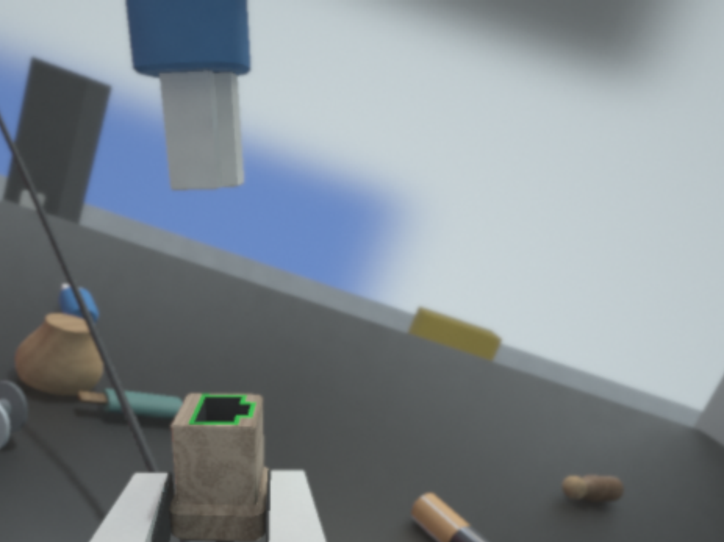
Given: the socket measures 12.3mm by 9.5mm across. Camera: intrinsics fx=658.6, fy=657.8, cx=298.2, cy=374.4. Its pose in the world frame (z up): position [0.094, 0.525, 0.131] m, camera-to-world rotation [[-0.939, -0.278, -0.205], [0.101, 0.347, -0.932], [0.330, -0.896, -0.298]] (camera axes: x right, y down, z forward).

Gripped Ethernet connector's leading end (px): (204, 186)
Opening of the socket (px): (219, 409)
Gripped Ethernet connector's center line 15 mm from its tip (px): (194, 73)
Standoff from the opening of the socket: 42.0 mm
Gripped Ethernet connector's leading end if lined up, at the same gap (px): (208, 179)
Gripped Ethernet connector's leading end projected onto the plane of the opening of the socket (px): (216, 446)
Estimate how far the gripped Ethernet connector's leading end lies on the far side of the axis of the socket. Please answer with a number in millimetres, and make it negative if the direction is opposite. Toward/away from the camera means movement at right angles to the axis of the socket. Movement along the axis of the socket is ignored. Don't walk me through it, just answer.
-15.7
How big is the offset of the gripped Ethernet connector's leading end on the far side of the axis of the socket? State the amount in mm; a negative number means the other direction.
-15.7
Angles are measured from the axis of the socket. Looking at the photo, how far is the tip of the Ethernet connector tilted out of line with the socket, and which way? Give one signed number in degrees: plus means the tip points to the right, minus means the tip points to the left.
2.0°
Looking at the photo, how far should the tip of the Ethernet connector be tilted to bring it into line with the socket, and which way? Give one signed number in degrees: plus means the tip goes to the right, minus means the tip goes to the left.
-2.0°
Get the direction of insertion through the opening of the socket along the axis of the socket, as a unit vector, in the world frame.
[-0.33, 0.00, -0.94]
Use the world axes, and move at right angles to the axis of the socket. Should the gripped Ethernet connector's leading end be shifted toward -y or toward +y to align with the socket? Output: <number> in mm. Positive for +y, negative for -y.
-15.7
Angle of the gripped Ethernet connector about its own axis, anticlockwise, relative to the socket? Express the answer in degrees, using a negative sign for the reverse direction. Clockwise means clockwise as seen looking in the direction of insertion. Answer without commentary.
-3.8
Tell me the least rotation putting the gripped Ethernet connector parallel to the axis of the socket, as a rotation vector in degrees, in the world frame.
[0, -2, 0]
